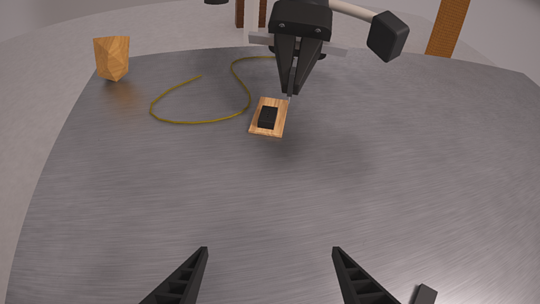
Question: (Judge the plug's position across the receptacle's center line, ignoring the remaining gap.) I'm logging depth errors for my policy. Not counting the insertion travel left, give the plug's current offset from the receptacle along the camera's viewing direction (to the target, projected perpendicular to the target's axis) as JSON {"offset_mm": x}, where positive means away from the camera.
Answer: {"offset_mm": -6.3}
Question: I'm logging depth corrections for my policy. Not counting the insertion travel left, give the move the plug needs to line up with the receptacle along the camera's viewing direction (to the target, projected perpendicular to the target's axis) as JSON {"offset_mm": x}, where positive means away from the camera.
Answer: {"offset_mm": 6.3}
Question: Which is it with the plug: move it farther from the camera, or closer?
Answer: Move it farther from the camera, 6.3 mm.
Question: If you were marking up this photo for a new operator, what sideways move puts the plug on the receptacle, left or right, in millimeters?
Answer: Left, 18.2 mm
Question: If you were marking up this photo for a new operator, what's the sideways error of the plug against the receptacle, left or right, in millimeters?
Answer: Right, 18.2 mm
